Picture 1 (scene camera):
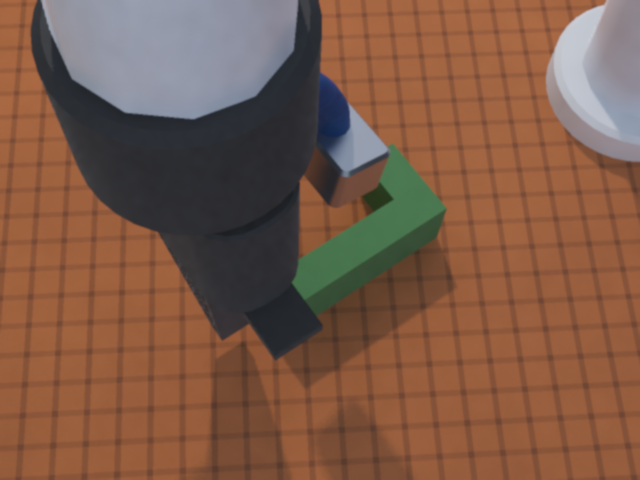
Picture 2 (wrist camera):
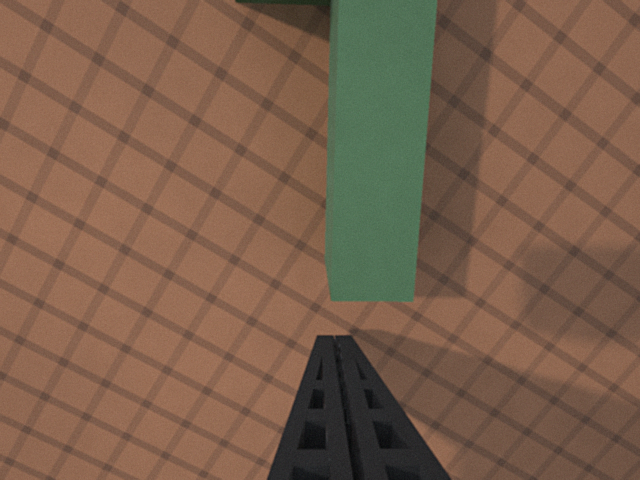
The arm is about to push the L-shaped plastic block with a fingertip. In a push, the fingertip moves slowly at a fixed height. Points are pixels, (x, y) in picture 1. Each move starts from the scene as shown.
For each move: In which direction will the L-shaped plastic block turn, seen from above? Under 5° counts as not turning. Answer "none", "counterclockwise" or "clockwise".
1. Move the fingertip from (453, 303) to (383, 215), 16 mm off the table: counterclockwise
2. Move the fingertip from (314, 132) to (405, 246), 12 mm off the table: clockwise
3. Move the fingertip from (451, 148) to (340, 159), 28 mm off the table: counterclockwise
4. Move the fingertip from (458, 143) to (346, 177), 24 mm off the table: counterclockwise
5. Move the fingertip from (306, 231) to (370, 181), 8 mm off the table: clockwise
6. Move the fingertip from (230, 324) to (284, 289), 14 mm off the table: none
